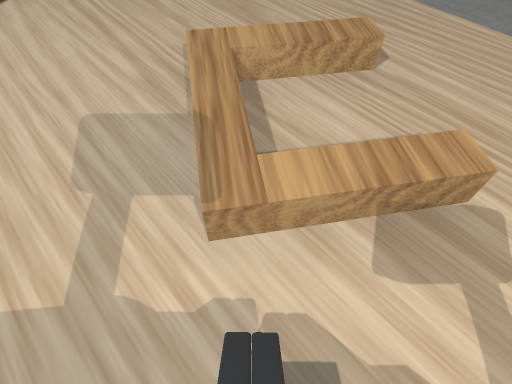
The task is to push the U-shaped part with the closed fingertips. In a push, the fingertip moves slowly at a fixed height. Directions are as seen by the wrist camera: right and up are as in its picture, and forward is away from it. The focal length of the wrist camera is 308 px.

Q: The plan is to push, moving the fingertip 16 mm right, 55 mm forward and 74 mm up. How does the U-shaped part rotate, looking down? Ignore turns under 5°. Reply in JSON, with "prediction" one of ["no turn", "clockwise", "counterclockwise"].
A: {"prediction": "no turn"}
